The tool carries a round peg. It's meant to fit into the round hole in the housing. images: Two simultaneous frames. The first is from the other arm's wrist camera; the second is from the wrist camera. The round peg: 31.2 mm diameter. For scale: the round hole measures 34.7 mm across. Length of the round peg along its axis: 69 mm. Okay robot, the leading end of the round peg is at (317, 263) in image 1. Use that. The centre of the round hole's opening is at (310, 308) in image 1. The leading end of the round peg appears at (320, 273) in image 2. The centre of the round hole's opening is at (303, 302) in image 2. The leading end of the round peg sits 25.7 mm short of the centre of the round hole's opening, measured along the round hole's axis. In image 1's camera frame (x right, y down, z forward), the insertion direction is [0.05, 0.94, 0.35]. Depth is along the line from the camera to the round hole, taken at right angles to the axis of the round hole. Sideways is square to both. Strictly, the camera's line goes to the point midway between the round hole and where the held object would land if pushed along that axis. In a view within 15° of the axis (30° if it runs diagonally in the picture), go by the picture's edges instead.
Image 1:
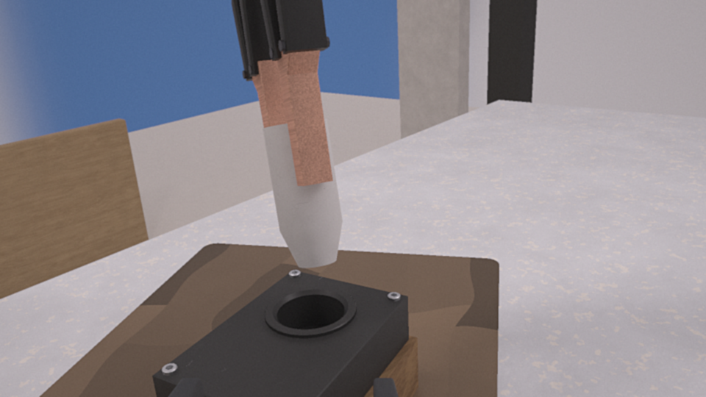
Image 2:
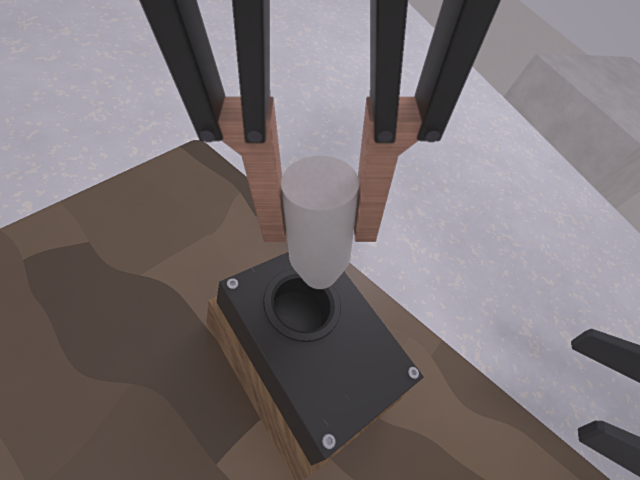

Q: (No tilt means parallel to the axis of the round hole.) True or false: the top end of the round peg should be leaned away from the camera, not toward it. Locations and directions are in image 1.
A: False

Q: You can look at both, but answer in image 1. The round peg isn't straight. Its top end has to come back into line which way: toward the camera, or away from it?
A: toward

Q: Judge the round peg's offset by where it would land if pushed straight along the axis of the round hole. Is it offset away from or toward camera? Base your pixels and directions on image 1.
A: Toward

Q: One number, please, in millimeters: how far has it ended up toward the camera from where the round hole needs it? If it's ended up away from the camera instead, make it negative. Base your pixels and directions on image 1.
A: +1 mm

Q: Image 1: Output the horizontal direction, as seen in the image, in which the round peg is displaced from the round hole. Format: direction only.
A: right

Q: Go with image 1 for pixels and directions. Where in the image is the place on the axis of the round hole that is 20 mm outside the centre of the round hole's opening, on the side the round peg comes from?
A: (307, 273)

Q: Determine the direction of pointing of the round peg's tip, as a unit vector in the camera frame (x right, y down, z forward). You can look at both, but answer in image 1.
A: [0.15, 0.98, 0.09]

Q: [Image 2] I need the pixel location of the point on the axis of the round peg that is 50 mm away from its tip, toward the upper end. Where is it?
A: (320, 212)

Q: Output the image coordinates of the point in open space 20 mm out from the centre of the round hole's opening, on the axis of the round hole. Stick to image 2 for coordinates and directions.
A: (312, 285)

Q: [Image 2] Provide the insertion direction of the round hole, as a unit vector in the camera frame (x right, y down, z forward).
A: [-0.27, 0.57, 0.77]

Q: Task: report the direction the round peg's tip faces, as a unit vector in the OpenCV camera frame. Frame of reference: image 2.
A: [0.00, 0.61, 0.79]

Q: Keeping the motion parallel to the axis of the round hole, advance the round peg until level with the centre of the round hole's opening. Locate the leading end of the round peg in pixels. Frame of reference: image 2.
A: (308, 295)

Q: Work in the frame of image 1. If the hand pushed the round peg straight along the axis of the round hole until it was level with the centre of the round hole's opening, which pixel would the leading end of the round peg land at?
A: (321, 308)

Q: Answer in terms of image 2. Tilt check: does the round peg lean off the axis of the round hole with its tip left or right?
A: right
